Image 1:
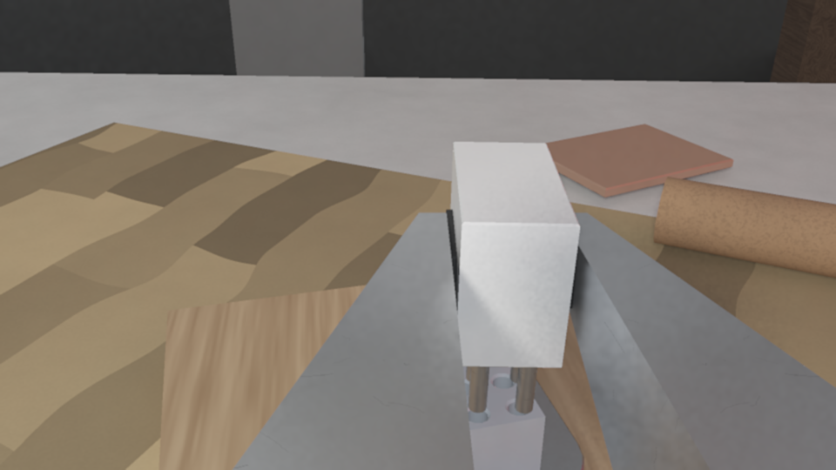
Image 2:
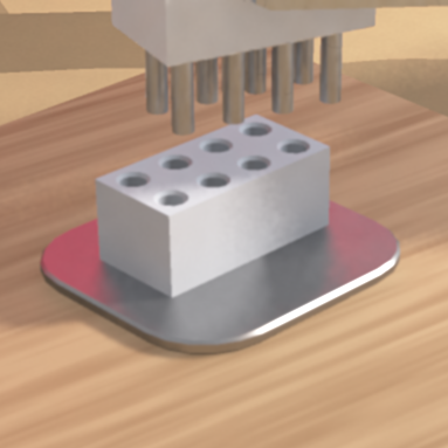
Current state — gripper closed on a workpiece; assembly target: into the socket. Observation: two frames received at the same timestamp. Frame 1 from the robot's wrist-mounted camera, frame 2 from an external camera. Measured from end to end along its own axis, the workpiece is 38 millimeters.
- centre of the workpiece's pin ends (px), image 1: (494, 364)
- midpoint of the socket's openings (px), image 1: (476, 371)
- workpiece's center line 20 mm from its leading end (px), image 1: (502, 271)
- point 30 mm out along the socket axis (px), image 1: (483, 236)
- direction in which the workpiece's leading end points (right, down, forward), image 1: [-0.02, 0.88, 0.47]
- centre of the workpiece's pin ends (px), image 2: (244, 105)
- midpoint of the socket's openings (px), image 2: (214, 162)
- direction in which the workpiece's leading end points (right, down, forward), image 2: [-0.04, 0.84, 0.54]
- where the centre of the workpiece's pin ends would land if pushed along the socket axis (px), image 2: (245, 146)
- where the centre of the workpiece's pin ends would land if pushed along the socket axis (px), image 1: (492, 392)
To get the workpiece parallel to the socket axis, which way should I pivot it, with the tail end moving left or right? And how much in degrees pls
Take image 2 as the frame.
1° left
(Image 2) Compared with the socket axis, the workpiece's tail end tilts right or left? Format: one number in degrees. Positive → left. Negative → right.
-1
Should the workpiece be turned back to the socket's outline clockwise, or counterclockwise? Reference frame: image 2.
counterclockwise
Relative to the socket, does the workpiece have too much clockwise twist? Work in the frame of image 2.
Yes.
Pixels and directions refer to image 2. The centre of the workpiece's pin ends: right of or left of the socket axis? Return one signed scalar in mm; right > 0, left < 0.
+4.4
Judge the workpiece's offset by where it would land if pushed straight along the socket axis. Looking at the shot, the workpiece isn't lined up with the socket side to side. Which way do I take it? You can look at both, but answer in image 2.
Left
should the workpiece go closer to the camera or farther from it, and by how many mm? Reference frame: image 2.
closer to the camera, 5.3 mm
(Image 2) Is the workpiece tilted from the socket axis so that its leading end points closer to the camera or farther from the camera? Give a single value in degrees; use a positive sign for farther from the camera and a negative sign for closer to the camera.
-1
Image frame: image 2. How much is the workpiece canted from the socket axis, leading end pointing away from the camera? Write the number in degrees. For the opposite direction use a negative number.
-1
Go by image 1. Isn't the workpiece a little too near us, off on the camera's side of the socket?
Yes
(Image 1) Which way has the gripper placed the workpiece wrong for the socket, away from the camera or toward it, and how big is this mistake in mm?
Toward the camera, 6.1 mm.
